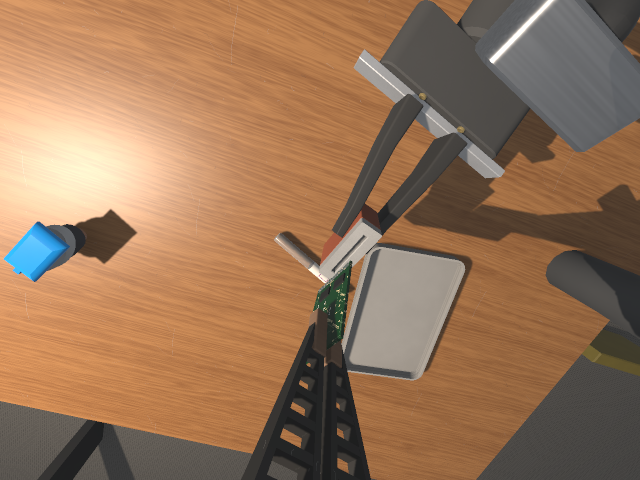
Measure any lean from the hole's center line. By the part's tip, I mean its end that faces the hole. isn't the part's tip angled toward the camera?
yes
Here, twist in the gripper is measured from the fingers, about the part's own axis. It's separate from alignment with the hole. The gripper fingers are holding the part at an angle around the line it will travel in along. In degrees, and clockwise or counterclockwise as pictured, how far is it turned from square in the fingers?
6 degrees, counterclockwise
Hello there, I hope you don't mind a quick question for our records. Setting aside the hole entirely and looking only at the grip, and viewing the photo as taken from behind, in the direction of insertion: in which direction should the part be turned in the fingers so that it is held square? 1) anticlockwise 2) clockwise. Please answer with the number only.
2
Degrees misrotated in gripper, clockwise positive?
-6°
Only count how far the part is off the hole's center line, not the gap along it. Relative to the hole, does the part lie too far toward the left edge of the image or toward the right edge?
It lies too far toward the left edge.
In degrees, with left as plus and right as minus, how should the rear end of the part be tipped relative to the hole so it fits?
-4°
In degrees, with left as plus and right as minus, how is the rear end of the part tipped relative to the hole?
+4°
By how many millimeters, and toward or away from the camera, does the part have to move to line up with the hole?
9.6 mm toward the camera.
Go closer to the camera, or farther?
Closer.
